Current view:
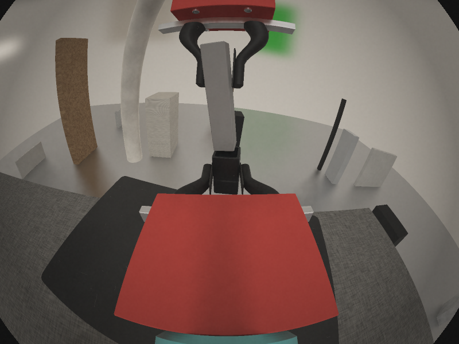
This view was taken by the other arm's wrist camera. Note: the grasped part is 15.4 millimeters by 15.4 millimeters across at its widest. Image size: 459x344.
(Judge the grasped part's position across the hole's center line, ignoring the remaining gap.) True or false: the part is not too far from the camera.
False
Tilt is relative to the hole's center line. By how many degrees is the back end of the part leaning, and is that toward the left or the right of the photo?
4.9°, toward the left.
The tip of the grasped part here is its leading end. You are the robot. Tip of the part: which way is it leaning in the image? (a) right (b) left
a
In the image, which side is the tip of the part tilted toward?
Right
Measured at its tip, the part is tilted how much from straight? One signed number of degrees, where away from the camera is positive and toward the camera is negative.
+3.0°
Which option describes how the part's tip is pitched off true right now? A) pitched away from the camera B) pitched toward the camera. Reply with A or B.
A
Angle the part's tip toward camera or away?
toward
